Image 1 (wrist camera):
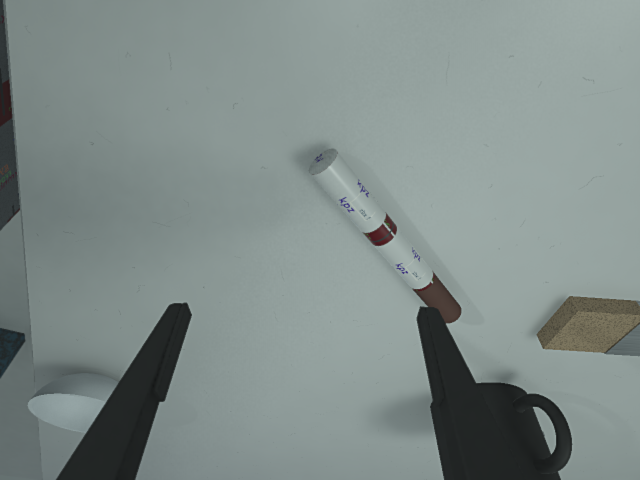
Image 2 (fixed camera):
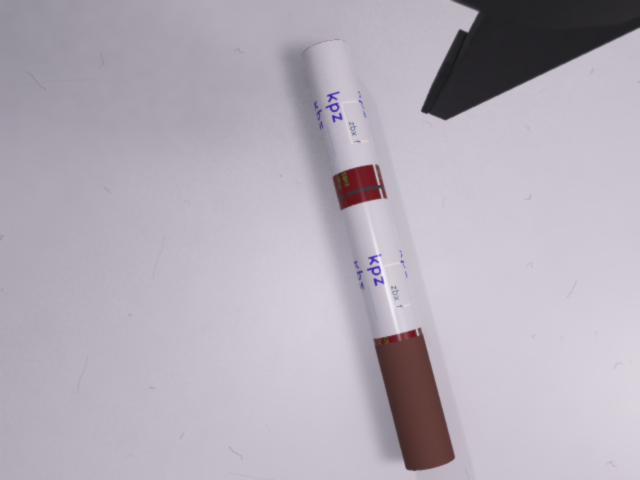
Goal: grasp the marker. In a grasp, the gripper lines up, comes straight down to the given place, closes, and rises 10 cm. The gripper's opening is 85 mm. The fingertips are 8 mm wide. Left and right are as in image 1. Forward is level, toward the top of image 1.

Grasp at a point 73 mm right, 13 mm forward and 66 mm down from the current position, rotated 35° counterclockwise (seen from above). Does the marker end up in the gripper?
No
